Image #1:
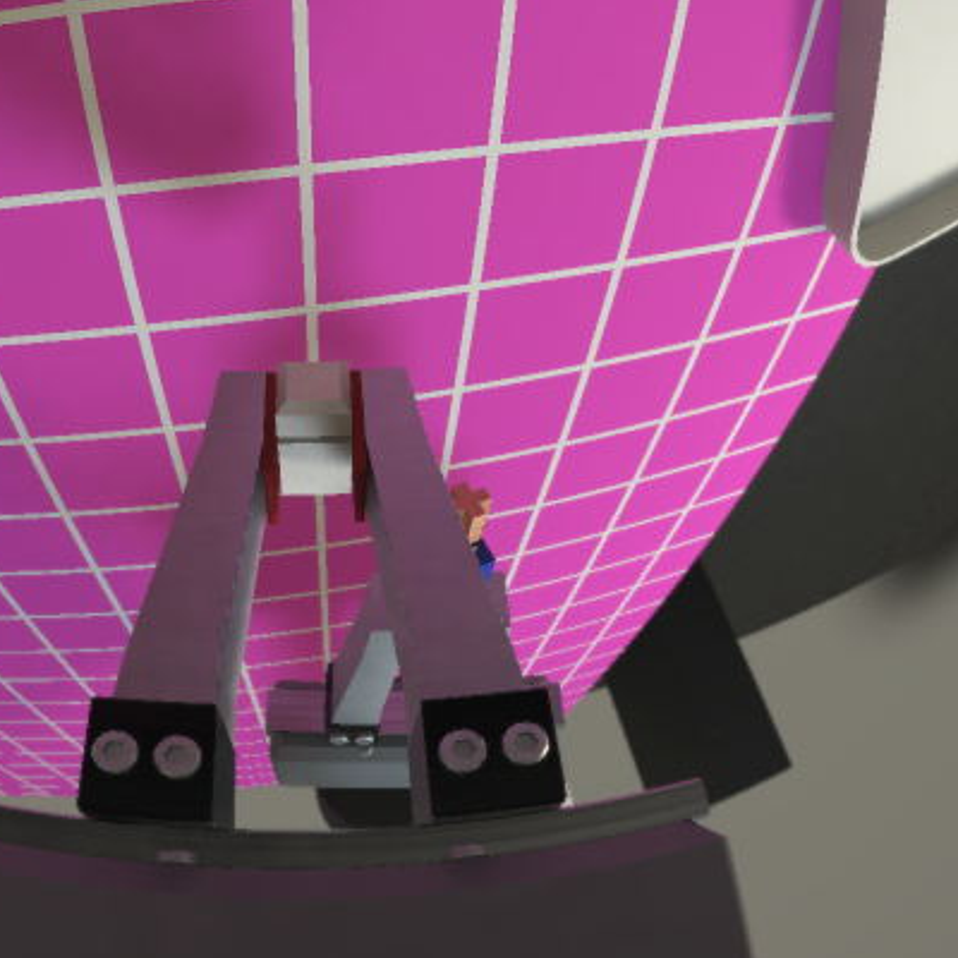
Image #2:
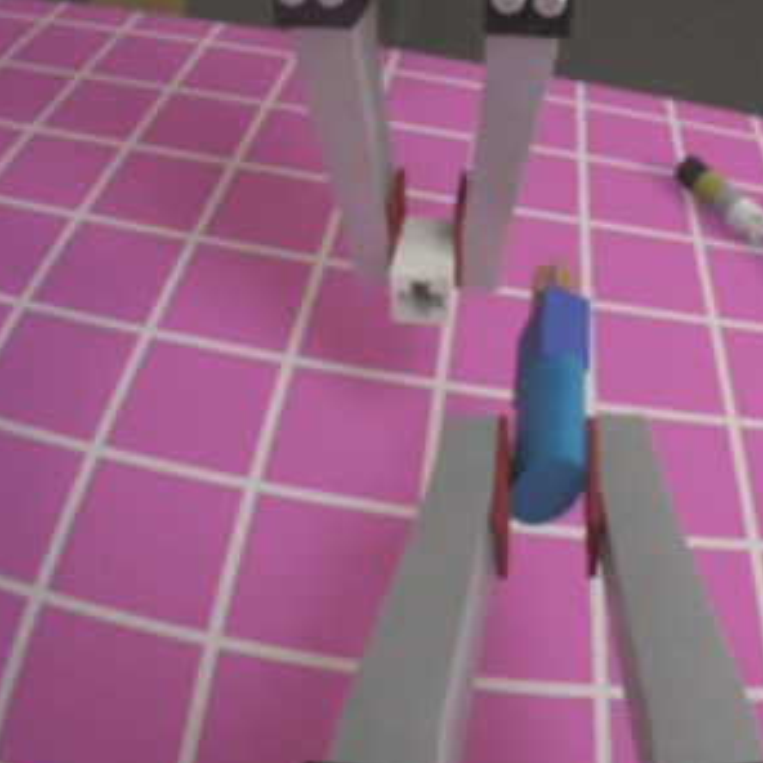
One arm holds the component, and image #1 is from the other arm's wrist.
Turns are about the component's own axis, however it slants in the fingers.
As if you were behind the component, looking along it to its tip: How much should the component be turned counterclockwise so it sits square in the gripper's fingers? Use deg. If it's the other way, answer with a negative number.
+23
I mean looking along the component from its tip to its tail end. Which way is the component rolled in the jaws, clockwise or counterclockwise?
Counterclockwise
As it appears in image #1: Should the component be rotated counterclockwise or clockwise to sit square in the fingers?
Clockwise
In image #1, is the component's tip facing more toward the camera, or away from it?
Toward
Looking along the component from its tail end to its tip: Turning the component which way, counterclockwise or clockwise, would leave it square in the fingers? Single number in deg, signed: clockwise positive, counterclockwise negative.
-23
